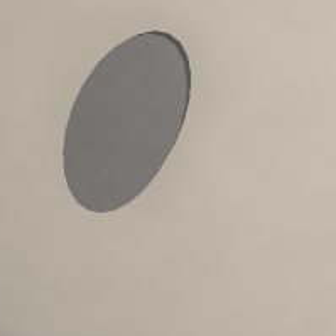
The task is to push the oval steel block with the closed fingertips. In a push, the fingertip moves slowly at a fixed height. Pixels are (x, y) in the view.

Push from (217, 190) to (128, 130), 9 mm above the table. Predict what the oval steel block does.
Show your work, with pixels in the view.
In the view, it goes mostly left.
The center of mass is at (124, 124).
The push's line passes through the center of mass.
Pushing left, through the center of mass, slides it with almost no turn.
Answer: It slides along with almost no turn.
